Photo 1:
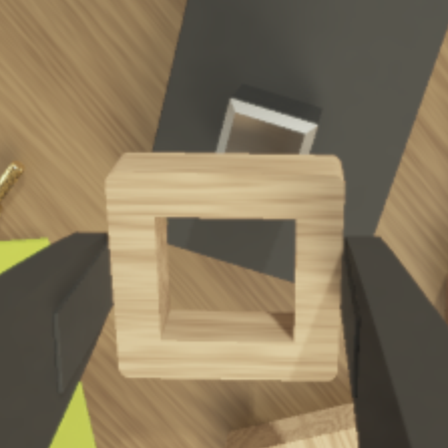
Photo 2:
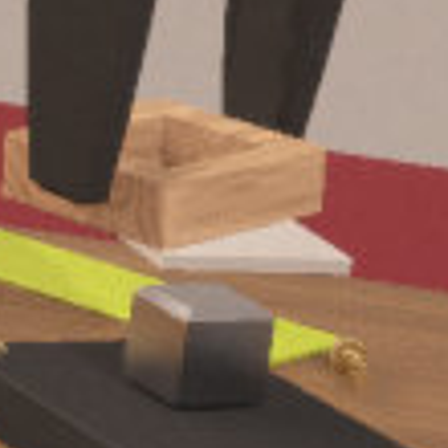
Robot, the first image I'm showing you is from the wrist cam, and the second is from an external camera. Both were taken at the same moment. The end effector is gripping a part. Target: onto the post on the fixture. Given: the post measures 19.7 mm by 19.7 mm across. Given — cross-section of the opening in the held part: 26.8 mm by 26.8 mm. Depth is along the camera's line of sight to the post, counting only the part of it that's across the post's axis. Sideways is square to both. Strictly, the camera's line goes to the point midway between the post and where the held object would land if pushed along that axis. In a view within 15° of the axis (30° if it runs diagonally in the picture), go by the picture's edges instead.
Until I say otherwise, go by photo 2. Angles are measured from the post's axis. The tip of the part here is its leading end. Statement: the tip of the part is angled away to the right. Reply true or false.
true

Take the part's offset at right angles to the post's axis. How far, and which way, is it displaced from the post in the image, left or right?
10.6 mm left

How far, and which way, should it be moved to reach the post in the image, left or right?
10.6 mm right

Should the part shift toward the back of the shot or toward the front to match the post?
Toward the front

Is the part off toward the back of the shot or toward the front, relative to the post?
Toward the back

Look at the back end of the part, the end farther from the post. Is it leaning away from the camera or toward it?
Toward it

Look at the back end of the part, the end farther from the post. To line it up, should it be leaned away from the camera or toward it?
Away

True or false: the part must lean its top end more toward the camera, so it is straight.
False
